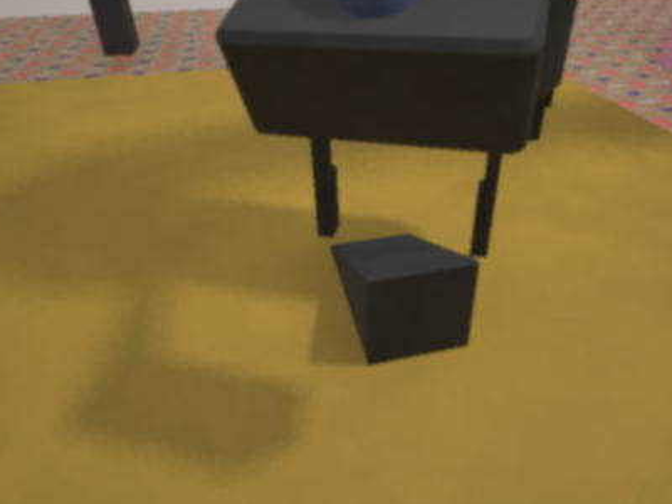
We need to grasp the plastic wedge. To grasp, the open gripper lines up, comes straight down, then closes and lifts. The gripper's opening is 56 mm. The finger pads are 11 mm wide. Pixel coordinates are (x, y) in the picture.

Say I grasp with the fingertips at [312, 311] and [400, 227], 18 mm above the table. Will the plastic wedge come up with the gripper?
No.
